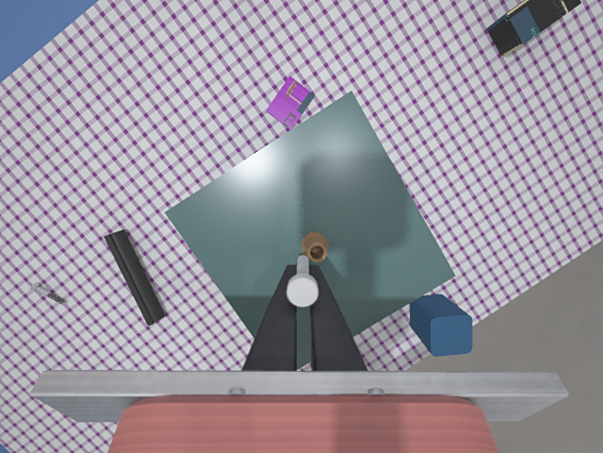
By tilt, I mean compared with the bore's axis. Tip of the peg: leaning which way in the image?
Right
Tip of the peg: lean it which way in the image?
Left
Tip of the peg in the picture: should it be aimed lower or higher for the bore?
lower
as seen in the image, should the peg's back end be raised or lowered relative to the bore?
it should be raised.
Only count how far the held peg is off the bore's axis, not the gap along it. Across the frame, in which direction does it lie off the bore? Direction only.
left
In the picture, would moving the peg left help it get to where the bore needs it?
No
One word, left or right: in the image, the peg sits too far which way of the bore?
left
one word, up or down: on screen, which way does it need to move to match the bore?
up
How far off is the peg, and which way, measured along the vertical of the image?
1.5 mm toward the bottom
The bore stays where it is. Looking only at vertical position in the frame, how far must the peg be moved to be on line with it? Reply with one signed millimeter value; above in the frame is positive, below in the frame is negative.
+1.5 mm
